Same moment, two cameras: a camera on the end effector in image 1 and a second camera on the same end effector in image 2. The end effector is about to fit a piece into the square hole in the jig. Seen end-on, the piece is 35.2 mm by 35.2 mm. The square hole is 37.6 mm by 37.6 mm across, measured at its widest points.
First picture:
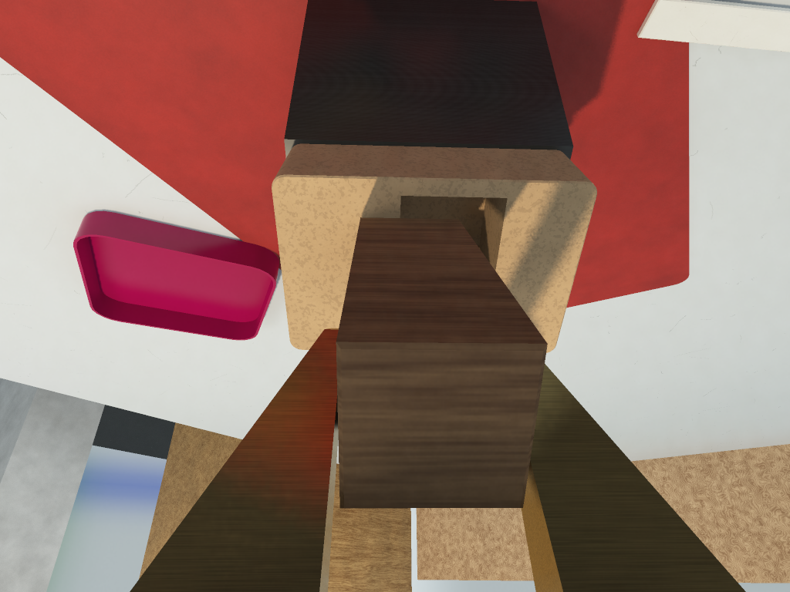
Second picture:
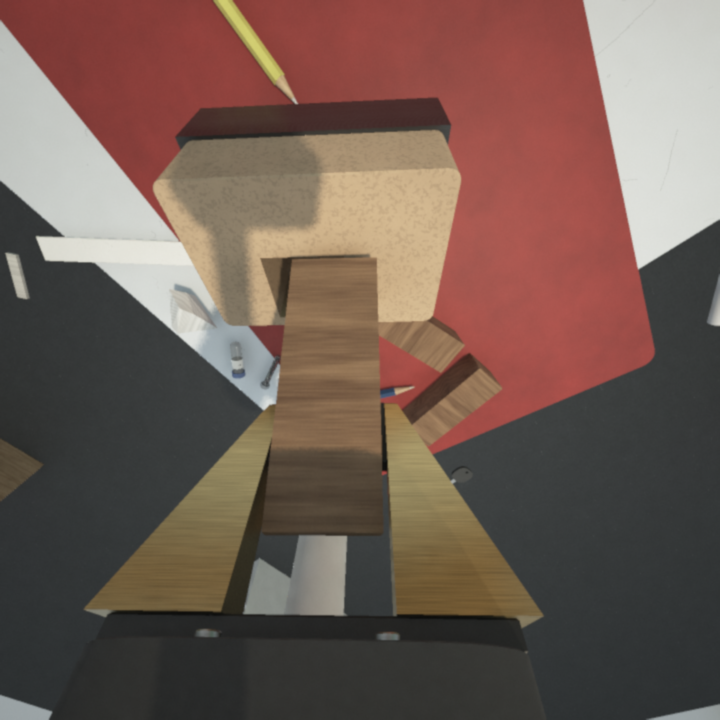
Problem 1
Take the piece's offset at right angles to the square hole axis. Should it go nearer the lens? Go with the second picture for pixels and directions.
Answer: No
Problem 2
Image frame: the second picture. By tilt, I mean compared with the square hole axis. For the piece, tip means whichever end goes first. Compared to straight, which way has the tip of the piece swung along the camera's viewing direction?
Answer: Toward the camera
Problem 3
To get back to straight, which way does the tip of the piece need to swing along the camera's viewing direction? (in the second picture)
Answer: Away from the camera
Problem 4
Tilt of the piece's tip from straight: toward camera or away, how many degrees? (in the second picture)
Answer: Toward, 13°
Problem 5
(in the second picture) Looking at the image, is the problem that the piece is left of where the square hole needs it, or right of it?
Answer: It's right of it.
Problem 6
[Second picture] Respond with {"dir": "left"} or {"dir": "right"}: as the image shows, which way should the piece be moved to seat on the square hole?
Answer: {"dir": "left"}
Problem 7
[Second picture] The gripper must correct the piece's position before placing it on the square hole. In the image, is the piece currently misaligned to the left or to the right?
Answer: To the right
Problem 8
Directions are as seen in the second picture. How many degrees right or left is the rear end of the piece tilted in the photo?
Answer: 2° right.
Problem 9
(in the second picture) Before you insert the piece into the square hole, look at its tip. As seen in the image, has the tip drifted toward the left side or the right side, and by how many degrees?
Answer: The left side, 2 degrees
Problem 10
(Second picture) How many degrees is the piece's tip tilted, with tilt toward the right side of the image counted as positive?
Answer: -2°
